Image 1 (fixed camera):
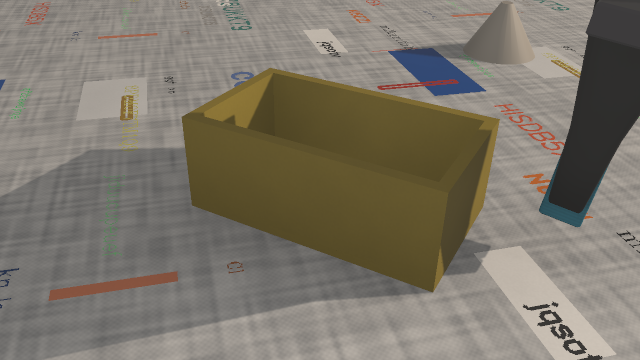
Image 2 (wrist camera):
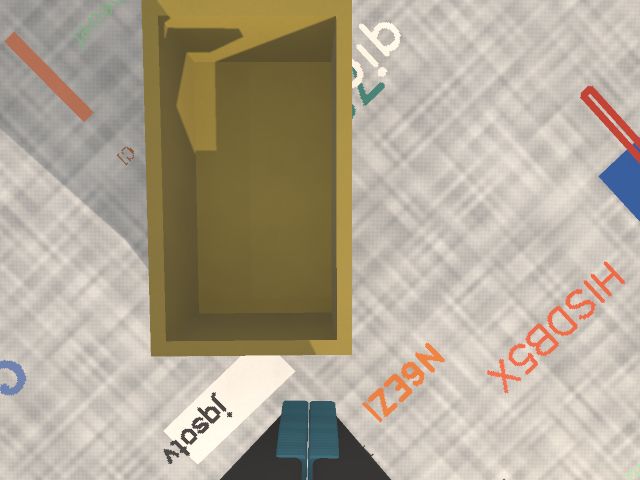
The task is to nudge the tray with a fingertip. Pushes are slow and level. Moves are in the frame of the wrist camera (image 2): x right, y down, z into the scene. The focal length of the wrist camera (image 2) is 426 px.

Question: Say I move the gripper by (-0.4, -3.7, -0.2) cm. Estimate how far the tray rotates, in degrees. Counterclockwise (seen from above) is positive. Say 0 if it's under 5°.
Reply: 0
